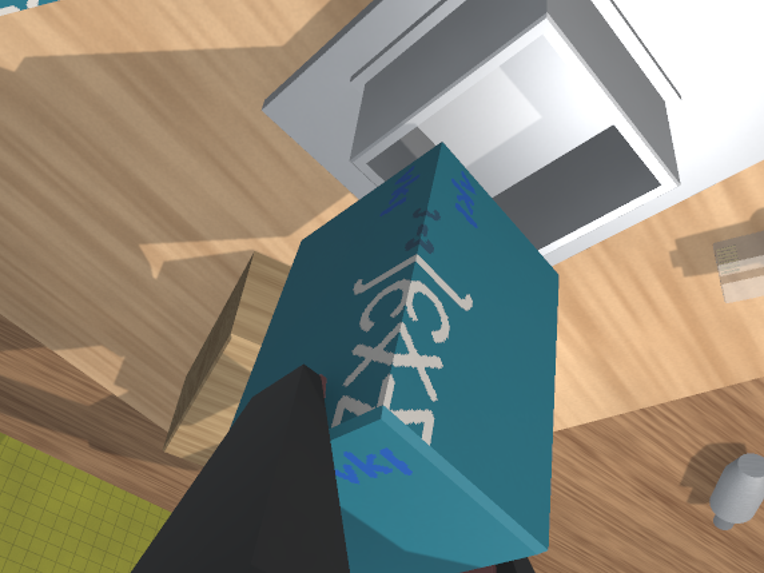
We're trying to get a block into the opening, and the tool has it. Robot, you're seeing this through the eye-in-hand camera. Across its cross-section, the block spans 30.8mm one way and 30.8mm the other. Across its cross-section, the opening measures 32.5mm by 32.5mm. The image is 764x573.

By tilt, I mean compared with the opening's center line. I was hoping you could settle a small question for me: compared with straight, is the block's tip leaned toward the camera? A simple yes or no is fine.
No

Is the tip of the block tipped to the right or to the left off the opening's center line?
Right

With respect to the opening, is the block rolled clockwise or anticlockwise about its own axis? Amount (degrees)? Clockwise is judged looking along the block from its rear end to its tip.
Anticlockwise, 0.2°

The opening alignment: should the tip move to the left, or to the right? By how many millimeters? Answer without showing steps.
Right, 13 mm

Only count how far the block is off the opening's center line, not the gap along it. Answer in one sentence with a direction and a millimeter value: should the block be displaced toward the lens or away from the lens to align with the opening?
It should be displaced 12 mm toward the lens.

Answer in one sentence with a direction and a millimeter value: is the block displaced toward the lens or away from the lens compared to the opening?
It is displaced 12 mm away from the lens.
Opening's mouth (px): [510, 174]
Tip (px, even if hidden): [426, 253]
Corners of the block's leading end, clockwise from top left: [309, 238], [441, 145], [551, 270], [415, 339]
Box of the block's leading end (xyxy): [309, 145, 551, 339]
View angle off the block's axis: 38.5°
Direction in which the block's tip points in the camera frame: [0.25, -0.74, 0.63]
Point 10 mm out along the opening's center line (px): [509, 215]
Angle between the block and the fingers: 8.4°
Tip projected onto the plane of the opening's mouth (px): [429, 230]
